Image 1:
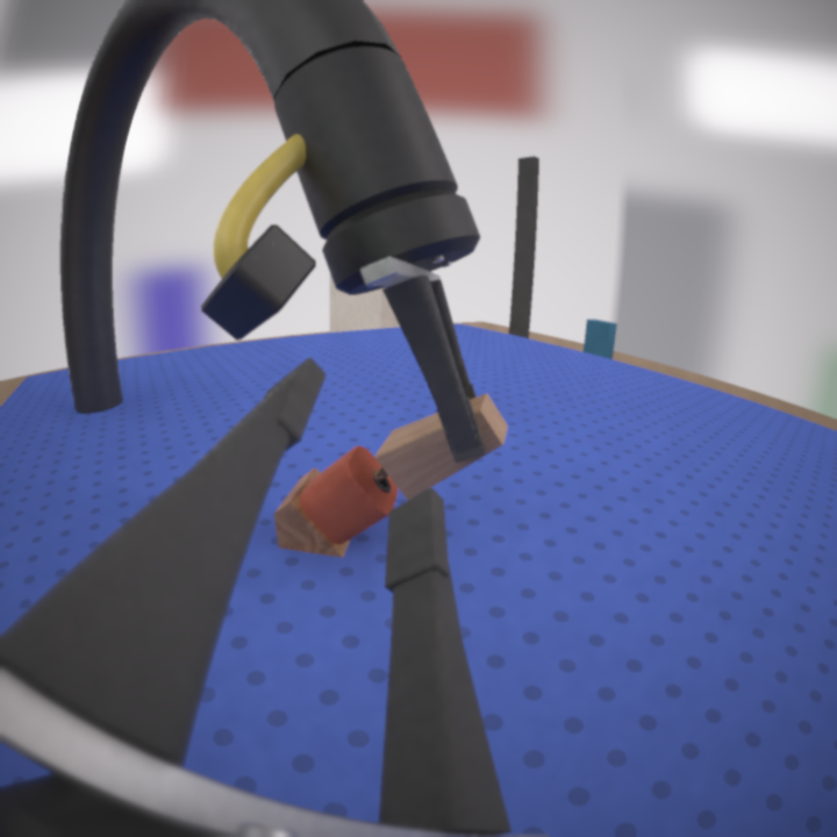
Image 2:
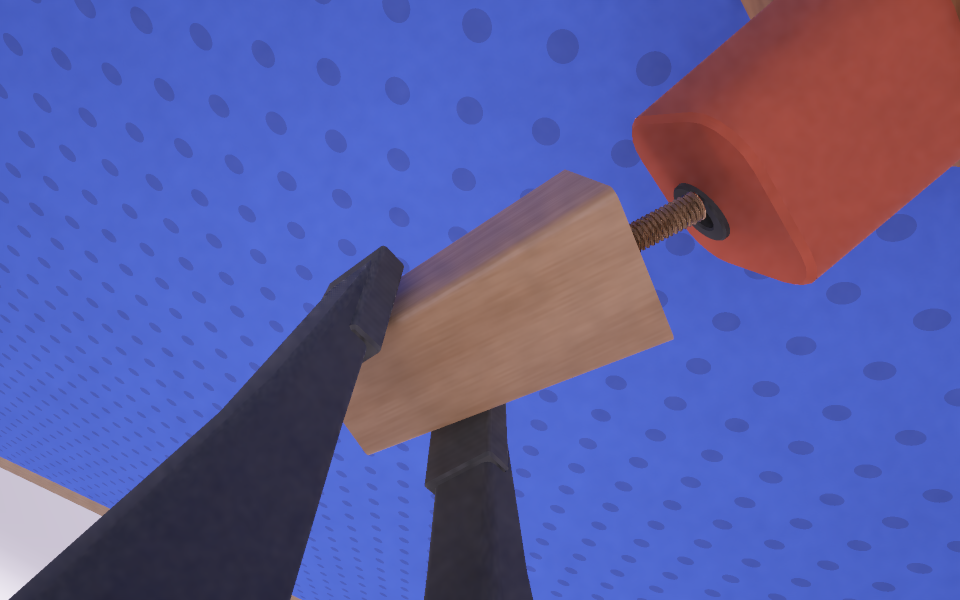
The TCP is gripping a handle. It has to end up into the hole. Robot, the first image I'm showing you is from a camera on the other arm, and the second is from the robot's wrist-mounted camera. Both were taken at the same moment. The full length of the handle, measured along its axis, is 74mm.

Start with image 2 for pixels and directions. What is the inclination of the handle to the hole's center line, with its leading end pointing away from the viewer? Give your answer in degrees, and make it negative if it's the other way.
1
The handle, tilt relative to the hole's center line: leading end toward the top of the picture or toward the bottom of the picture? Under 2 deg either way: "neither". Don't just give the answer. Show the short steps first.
Leading end at (697, 205)
50 mm back along its center line: (459, 328)
If it were straight, that would be at (492, 378)
The difference has a component of 59.2 px toward the top of the picture
At about 5.31 px/mm, that's 59.2 / 5.31 = 11.1 mm
Its back end leans asin(11.1 / 50) = 13° that way, so its leading end points toward the bottom of the picture
Answer: Down
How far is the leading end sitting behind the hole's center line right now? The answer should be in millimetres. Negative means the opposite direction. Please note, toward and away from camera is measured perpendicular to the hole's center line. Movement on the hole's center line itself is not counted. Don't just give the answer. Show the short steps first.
Image 2: leading end at (697, 205), hole at (697, 214)
Image 1: leading end at (376, 475), hole at (383, 481)
Let g be the gap along the axis, d the offset away from image 2's camera, and s the offset downward in image 2
s ≈ -1.4 mm
In image 2 it looks -1.1 mm out along the axis: 0.94 g + 0.34 d = -1.1
In image 1 it looks -4.4 mm across the axis (down is positive): 0.73 d - 0.69 s = -4.4
Solving: g = 1.5 mm, d = -7.4 mm
Answer: -7.4
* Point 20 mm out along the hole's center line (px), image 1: (410, 462)
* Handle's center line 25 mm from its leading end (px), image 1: (412, 458)
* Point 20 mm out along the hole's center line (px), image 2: (620, 280)
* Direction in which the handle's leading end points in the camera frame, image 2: [0.89, -0.46, -0.03]
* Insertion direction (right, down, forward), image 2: [0.76, -0.65, -0.03]
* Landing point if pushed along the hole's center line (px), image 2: (703, 199)
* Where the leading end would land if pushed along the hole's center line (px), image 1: (374, 477)
